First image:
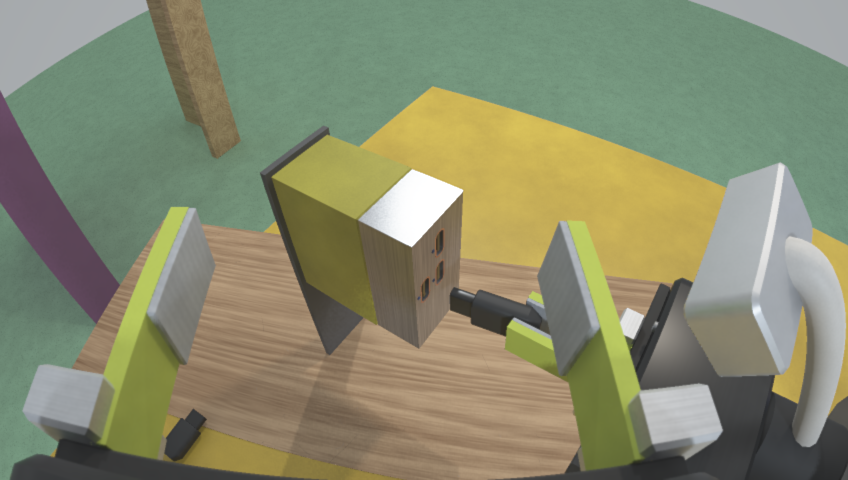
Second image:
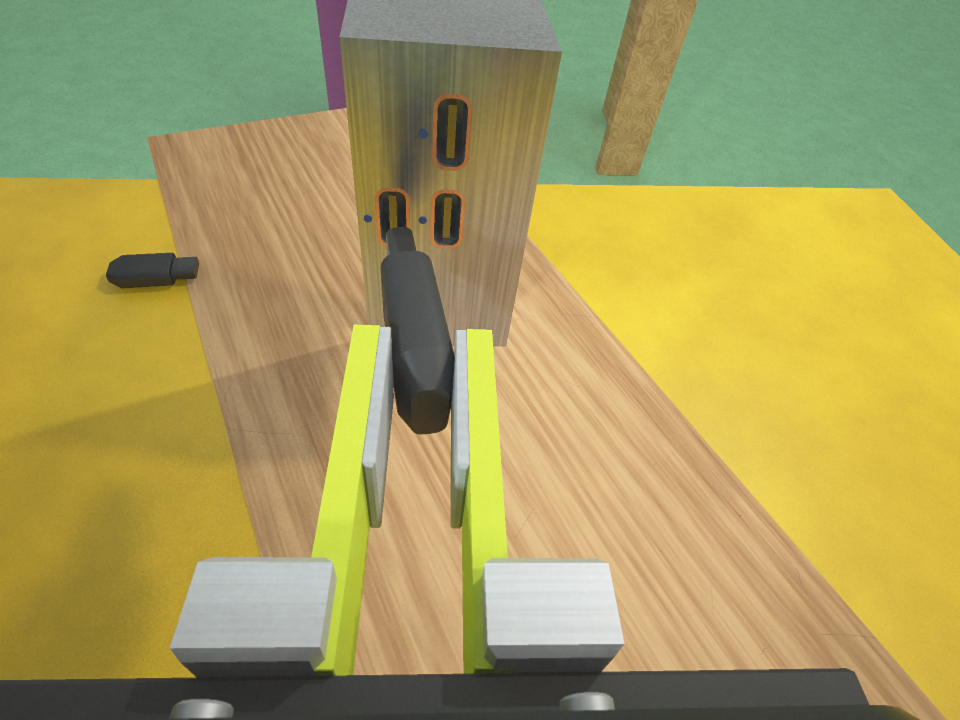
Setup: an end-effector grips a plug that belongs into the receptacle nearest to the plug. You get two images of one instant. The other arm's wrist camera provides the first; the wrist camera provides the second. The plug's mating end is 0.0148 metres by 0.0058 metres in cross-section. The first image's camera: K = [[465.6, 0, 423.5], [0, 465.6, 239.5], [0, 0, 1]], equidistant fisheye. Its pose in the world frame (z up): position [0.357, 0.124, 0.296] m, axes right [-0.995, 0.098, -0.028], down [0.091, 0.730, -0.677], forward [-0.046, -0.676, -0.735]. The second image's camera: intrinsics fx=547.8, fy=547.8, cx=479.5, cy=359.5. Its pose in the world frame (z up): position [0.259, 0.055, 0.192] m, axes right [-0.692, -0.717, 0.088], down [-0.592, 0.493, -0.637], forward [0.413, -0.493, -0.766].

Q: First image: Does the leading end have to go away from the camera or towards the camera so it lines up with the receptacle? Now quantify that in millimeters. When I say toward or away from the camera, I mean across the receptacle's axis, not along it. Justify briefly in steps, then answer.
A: The first image: leading end at [451, 298], receptacle at [425, 289]
The second image: leading end at [399, 254], receptacle at [393, 218]
Let g be the gap along the axis, d the offset away from the first image's camera, and s the offset downward in the first image
s ≈ -2.1 mm
In the first image it looks 13.4 mm out along the axis: 0.94 g + 0.35 d = 13.4
In the second image it looks 1.9 mm across the axis (right is positive): 0.58 d - 0.82 s = 1.9
Solving: g = 14.1 mm, d = 0.3 mm
So: towards, 0.3 mm
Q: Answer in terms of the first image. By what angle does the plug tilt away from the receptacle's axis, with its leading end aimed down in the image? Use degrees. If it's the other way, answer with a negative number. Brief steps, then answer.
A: Leading end at [451, 298]
30 mm back along its center line: [510, 319]
If it were straight, that would be at [506, 326]
The difference has a component of 8.5 px up in the image
At about 2.14 px/mm, that's 8.5 / 2.14 = 4.0 mm
Its tail end leans asin(4.0 / 30) = 8° that way, so its leading end points down in the image
So: 8
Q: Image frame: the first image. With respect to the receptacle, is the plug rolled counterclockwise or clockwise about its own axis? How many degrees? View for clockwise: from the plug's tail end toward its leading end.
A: 0 degrees
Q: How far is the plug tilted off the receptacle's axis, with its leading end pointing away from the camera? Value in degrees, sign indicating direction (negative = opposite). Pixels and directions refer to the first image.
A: -3
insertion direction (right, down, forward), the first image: [-0.83, -0.40, 0.40]
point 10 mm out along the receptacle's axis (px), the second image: [391, 245]
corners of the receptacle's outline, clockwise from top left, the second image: [378, 190], [405, 191], [406, 244], [381, 243]
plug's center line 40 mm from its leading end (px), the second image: [426, 393]
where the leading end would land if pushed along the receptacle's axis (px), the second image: [401, 215]
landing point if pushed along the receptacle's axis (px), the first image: [427, 286]
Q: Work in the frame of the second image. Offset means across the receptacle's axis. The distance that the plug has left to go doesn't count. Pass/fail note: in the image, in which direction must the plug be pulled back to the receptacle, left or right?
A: Left
